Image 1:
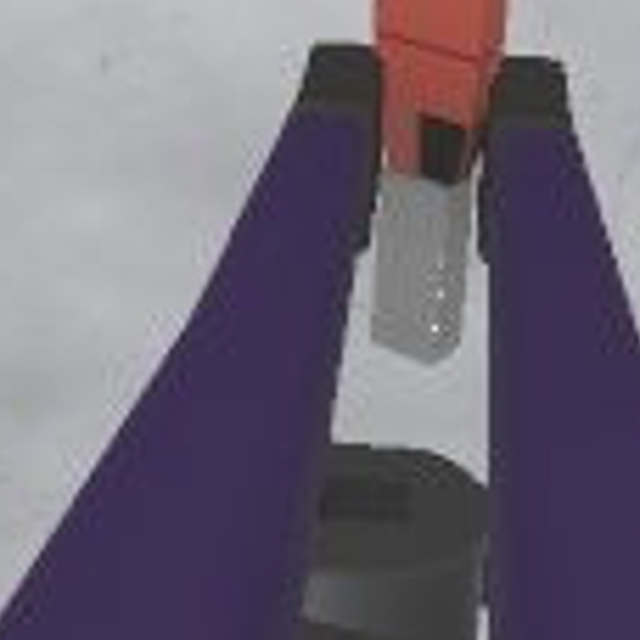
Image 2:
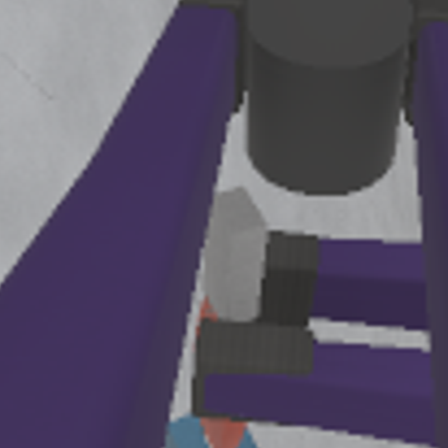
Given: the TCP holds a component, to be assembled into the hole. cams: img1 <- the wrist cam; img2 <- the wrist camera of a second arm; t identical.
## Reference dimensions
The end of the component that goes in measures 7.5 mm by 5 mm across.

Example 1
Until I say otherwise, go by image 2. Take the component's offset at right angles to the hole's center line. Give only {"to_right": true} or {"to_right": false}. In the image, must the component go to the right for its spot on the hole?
{"to_right": true}
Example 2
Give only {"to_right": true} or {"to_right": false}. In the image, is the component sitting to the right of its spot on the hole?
{"to_right": false}
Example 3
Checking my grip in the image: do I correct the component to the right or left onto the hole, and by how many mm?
Right, 10 mm
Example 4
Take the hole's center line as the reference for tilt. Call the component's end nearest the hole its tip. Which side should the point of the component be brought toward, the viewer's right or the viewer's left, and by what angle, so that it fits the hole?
The viewer's left, 4°
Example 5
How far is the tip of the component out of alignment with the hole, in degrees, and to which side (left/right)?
4 degrees, right
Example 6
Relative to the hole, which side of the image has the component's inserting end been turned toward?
Right
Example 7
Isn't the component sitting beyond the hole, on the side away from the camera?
No
